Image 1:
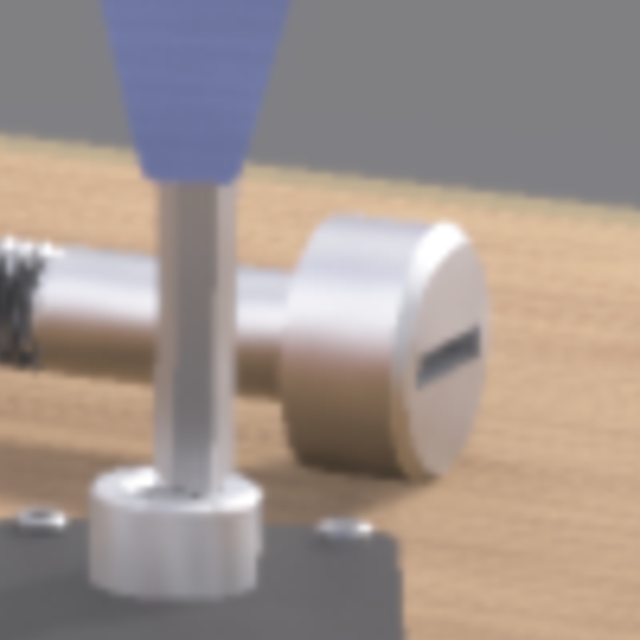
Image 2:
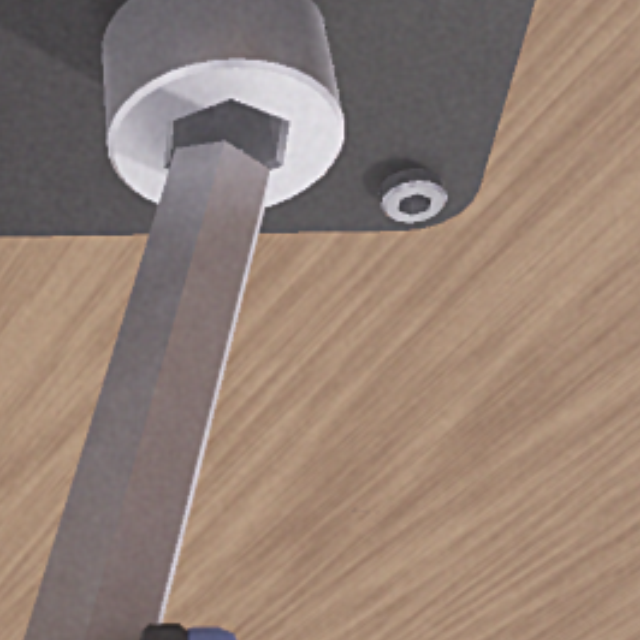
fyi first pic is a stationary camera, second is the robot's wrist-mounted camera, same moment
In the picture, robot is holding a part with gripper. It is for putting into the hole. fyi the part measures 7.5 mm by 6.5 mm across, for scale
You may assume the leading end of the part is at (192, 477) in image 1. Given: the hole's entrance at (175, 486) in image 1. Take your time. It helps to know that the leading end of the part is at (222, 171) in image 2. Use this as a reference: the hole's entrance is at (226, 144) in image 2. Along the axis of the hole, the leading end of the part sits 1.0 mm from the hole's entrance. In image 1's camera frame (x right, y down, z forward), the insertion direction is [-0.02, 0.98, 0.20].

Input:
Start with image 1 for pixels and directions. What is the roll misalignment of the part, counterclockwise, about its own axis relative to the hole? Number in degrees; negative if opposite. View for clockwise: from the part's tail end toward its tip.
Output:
0
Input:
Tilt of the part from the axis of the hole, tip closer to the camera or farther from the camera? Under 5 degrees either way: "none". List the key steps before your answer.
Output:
If it were straight, the part would be seen about 76° from end-on
It's seen about 59° from end-on
Its tail end leans 76 - 59 = 17° closer to the camera, so its tip points farther from the camera
Answer: farther
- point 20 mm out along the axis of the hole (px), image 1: (180, 281)
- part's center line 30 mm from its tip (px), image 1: (198, 202)
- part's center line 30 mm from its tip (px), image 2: (108, 580)
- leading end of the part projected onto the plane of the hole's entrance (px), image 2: (220, 160)
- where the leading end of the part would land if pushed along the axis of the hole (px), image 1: (192, 487)
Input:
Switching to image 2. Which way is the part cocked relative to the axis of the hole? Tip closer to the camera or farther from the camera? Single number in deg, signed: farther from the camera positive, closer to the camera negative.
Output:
3
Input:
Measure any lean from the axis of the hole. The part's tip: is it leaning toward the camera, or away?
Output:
away
